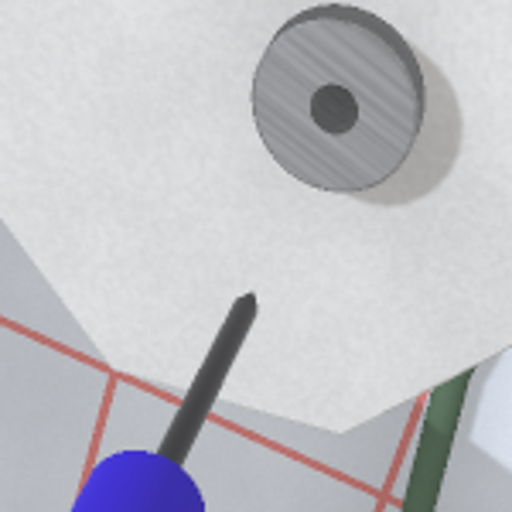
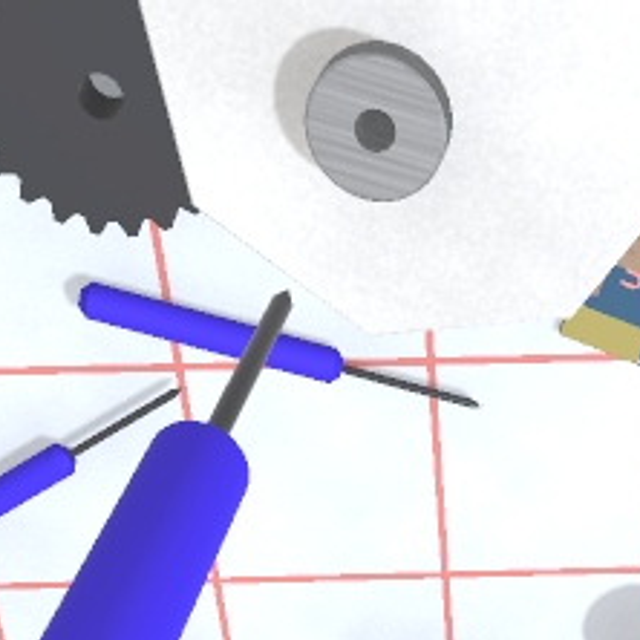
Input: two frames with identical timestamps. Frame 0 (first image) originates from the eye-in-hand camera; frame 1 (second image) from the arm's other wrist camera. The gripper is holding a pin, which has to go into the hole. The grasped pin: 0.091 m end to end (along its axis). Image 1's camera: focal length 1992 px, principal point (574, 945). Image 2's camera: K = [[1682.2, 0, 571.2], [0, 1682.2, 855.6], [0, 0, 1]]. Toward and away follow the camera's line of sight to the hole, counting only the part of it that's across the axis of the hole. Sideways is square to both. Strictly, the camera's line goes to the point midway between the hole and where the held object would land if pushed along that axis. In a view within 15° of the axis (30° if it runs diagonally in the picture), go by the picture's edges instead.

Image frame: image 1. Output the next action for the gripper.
It's lined up and straight, so guide it straight in.
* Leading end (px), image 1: (253, 293)
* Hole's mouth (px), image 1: (334, 109)
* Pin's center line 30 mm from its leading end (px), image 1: (163, 469)
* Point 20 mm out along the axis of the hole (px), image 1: (296, 183)
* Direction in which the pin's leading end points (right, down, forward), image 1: [0.08, -0.65, 0.76]
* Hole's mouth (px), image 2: (374, 130)
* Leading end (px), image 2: (287, 291)
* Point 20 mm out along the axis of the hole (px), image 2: (343, 192)
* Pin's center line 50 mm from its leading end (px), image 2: (148, 567)
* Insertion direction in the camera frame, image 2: [0.08, -0.65, 0.76]
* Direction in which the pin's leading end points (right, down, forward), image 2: [0.07, -0.65, 0.76]
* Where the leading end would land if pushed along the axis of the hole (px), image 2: (367, 136)
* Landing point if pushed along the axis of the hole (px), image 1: (344, 107)

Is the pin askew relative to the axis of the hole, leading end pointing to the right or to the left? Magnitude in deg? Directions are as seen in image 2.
0°

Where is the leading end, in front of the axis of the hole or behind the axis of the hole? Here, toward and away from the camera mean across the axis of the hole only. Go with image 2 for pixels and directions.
Behind

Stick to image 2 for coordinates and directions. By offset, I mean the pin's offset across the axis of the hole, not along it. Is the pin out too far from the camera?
Yes
